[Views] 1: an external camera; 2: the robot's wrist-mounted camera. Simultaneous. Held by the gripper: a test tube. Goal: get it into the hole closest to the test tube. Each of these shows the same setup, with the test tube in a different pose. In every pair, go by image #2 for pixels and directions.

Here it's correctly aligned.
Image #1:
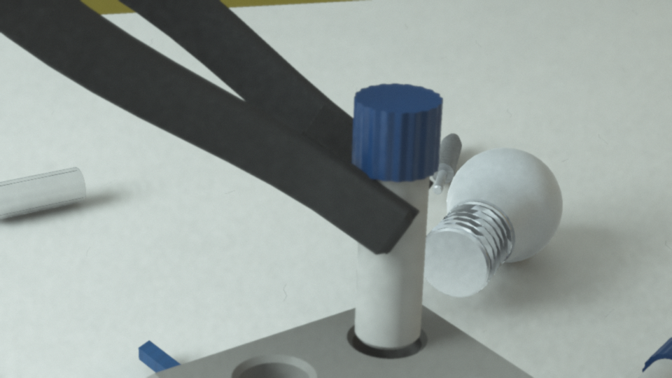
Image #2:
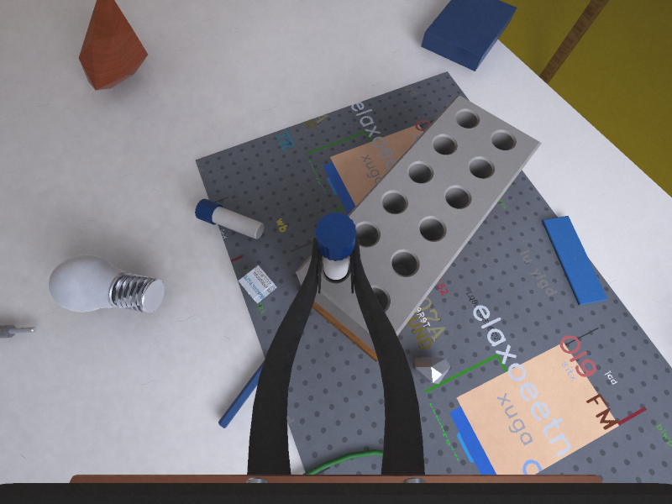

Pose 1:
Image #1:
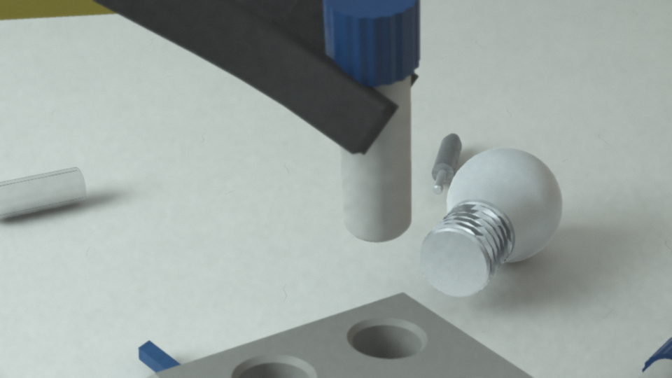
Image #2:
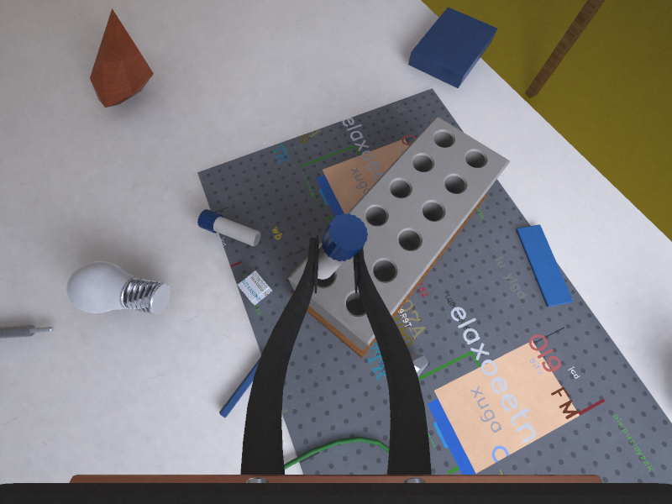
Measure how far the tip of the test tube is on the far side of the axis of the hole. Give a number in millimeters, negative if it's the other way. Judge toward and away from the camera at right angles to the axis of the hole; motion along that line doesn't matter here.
-3.2
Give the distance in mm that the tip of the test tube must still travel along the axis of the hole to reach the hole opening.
27.5 mm

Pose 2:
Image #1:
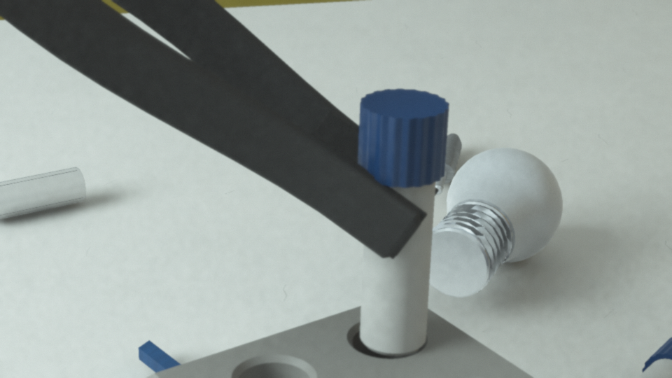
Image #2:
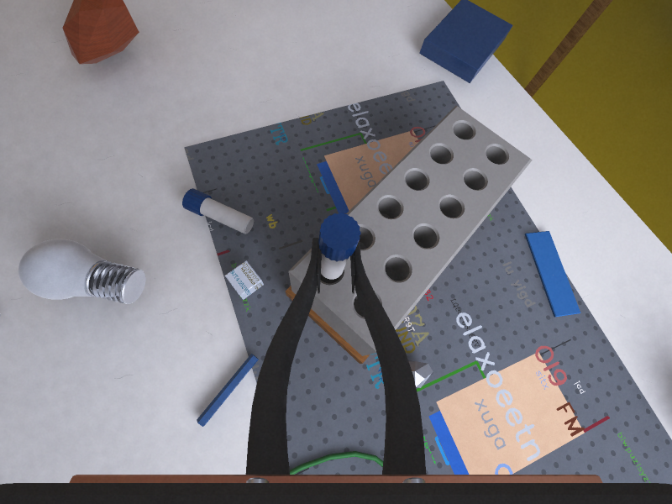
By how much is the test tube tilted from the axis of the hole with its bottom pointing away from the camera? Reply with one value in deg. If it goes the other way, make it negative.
0
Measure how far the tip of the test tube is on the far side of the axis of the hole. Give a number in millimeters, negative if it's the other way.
1.6
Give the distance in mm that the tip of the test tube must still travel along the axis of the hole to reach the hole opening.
0.2 mm

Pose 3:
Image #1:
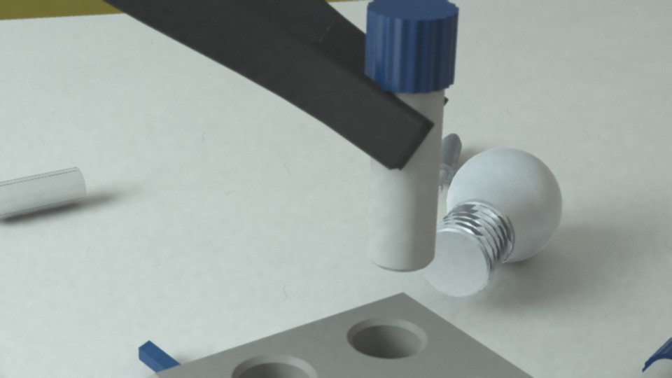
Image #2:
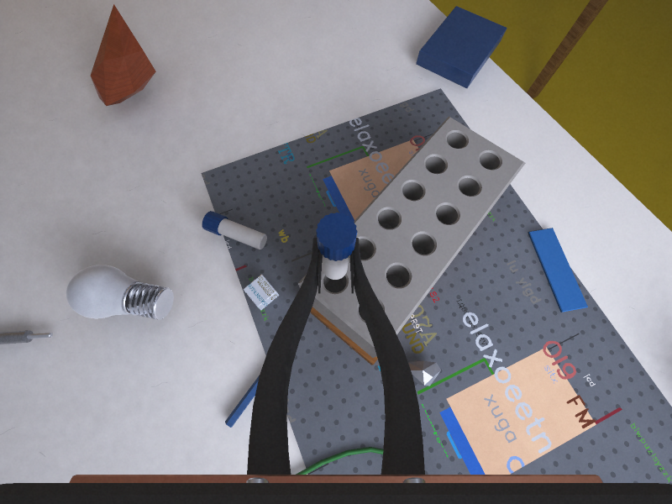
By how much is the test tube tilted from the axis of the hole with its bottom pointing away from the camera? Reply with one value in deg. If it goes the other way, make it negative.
0
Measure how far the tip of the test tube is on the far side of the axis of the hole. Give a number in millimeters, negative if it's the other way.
2.1
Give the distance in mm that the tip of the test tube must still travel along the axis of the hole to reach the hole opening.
20.0 mm

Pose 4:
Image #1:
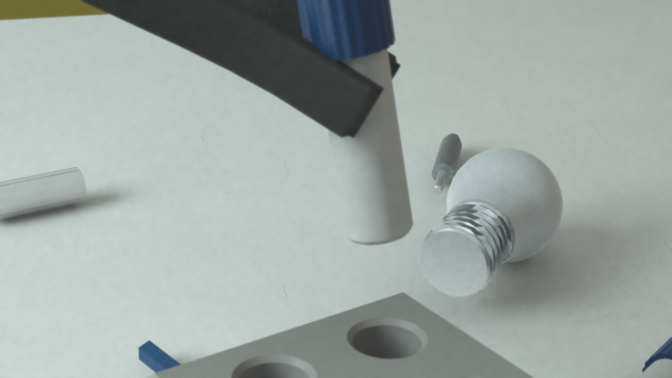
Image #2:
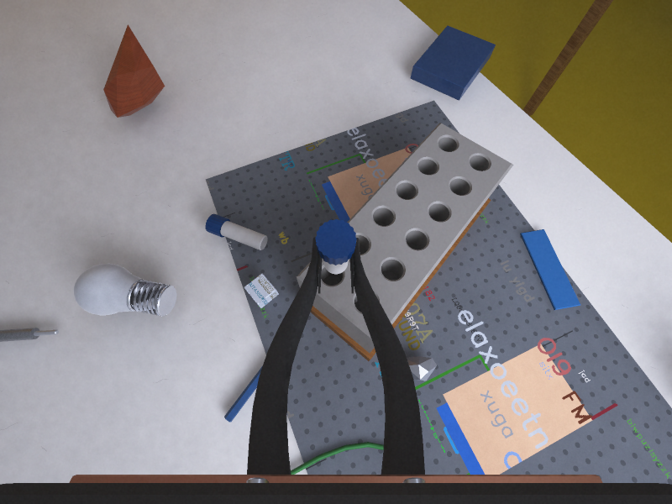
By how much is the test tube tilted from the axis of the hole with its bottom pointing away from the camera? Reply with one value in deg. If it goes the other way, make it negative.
11
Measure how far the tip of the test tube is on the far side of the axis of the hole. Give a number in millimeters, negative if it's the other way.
-2.1
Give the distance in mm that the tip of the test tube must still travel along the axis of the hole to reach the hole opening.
26.8 mm

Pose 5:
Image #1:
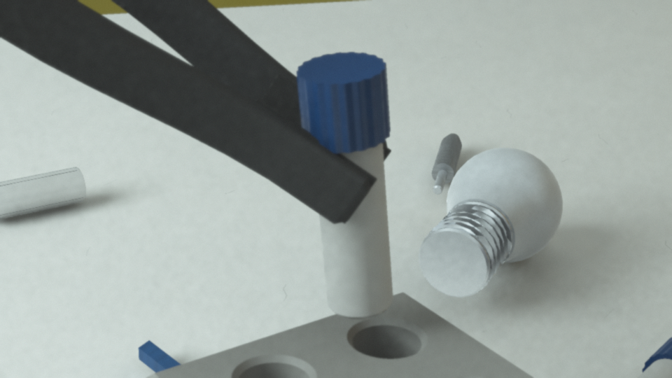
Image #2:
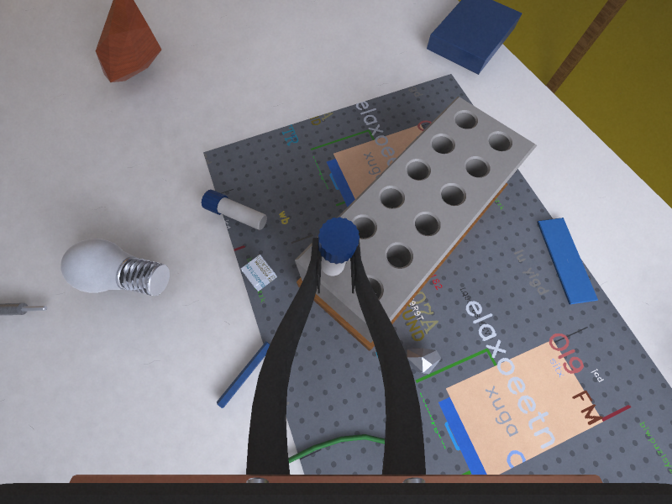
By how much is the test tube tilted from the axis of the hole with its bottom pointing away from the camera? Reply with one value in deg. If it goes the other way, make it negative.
5
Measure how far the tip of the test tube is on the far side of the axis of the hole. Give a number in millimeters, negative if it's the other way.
-6.3
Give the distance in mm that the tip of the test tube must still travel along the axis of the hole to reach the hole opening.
7.5 mm
